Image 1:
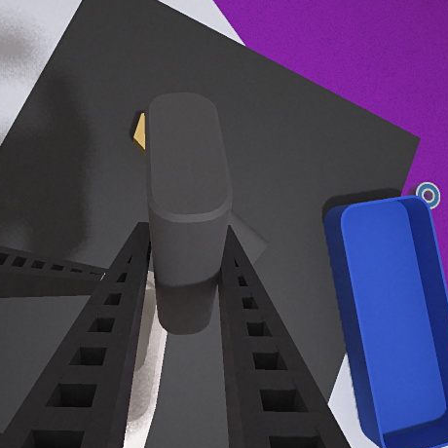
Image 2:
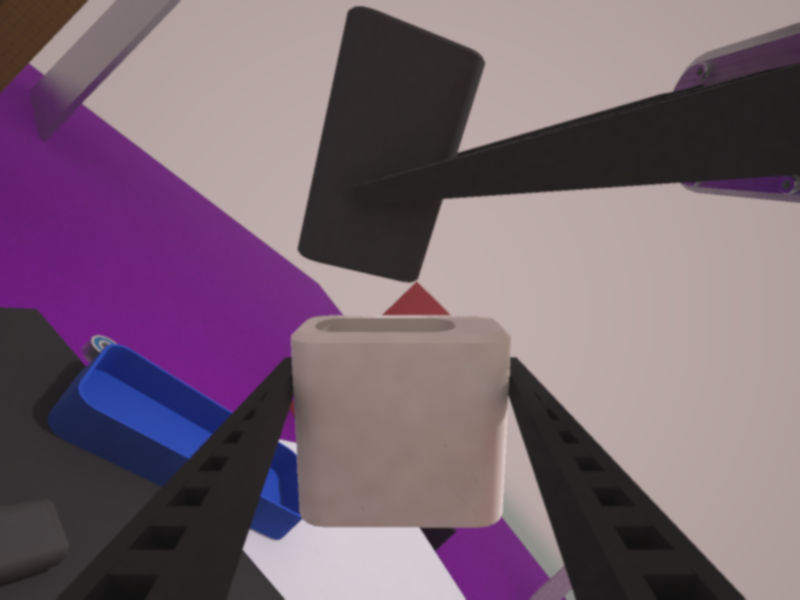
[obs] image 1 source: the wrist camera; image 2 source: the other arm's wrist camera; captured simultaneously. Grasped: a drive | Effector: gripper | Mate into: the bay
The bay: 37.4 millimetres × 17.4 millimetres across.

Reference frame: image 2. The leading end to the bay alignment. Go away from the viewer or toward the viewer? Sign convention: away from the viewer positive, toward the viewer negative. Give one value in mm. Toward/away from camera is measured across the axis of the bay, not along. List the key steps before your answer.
Image 2: leading end at (358, 265), bay at (385, 324)
Image 1: leading end at (181, 279), bay at (126, 320)
Let g be the gap along the axis, d the offset away from image 2's camera, and s the offset to the right in image 2
s ≈ -7.5 mm
In image 2 it looks 17.6 mm out along the axis: 0.98 g + 0.22 d + 0.01 s = 17.6
In image 1 it looks 15.6 mm across the axis (right is positive): 1.0 d - 0.01 s = 15.6
Solving: g = 14.6 mm, d = 15.5 mm
Answer: -15.5
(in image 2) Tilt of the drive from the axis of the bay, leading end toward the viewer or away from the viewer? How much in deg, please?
Away, 9 deg
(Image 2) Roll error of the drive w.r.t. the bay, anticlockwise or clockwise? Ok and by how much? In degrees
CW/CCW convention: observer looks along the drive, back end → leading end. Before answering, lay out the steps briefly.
Across its leading end, its midline runs from (300, 252) to (412, 278)
Matched to the bay, that would run from (302, 249) to (413, 281)
So it's rolled about 12° anticlockwise
Answer: Anticlockwise, 12 deg
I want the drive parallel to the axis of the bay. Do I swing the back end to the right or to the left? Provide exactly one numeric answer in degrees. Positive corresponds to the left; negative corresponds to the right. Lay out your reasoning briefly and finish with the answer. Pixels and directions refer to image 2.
Leading end at (358, 265)
50 mm back along its center line: (405, 85)
If it were straight, that would be at (354, 83)
The difference has a component of 50.2 px to the right
At about 3.73 px/mm, that's 50.2 / 3.73 = 13.5 mm
Its back end leans asin(13.5 / 50) = 16° that way, so its leading end points to the left
Answer: +16
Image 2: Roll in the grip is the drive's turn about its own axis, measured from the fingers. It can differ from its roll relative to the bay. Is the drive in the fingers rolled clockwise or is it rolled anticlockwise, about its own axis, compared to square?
Anticlockwise
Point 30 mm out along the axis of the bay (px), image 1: (136, 255)
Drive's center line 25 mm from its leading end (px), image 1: (182, 238)
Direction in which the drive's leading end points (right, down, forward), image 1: [-0.04, 0.62, 0.78]
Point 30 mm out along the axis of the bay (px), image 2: (384, 210)
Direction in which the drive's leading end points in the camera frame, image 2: [-0.28, 0.91, 0.31]
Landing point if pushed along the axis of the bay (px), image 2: (359, 313)
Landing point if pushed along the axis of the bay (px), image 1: (174, 307)
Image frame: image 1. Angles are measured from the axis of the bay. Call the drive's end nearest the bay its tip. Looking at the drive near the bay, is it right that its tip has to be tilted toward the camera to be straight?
Yes
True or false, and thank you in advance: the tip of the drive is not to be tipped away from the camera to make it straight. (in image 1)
True
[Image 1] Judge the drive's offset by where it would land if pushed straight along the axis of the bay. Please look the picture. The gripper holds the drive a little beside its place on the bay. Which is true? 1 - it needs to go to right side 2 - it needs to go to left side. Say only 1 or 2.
2
